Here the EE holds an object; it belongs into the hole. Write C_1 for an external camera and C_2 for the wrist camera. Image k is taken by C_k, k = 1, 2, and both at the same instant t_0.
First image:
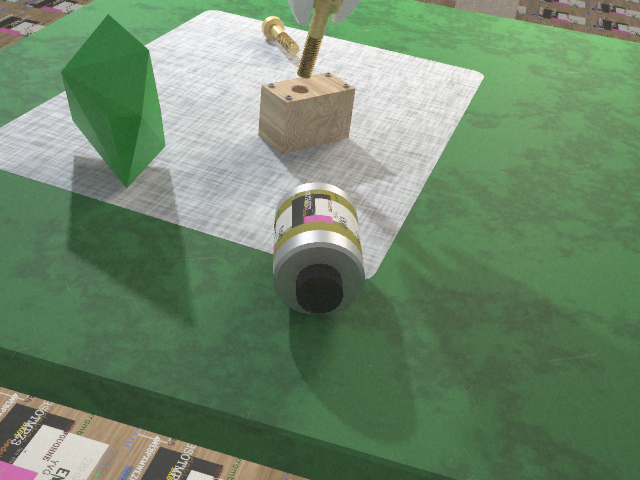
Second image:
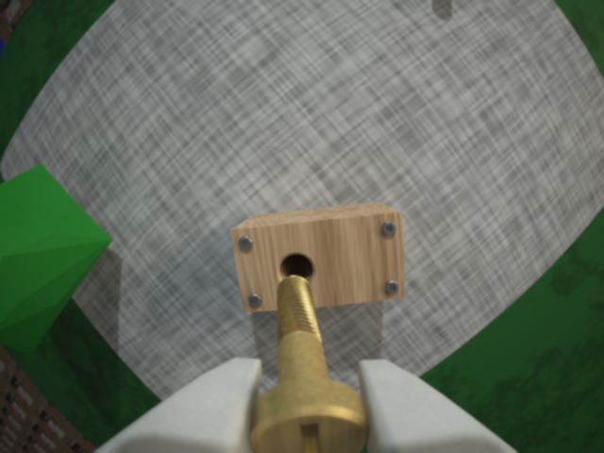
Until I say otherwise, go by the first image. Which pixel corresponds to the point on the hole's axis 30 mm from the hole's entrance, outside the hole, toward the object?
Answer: (303, 51)

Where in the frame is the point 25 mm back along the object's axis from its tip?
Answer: (312, 44)

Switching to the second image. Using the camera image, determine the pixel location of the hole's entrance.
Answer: (296, 271)

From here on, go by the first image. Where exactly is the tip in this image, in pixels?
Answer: (303, 75)

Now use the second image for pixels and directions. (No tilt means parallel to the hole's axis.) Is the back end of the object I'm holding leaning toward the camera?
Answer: No.

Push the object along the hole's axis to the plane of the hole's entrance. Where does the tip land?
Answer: (296, 278)

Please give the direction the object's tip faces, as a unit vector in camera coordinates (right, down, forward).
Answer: [-0.10, -0.30, 0.95]

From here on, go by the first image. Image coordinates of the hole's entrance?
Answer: (300, 89)

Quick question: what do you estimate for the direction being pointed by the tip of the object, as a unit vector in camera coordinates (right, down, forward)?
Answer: [-0.28, 0.76, 0.59]

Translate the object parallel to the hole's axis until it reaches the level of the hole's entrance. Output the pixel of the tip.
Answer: (302, 90)

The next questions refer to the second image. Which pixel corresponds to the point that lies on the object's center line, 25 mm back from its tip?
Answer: (298, 332)

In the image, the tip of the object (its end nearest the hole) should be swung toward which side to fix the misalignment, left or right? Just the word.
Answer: right

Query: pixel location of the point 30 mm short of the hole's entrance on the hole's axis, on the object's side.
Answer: (288, 301)

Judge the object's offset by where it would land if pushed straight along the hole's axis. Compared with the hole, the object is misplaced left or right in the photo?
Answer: Right

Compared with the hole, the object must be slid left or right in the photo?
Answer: Left

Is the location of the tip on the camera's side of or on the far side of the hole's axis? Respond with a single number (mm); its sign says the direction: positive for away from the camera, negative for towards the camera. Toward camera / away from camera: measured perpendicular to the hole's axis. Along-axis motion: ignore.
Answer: 2.7

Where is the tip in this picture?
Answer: (293, 289)

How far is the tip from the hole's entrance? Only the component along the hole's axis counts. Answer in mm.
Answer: 12.6 mm
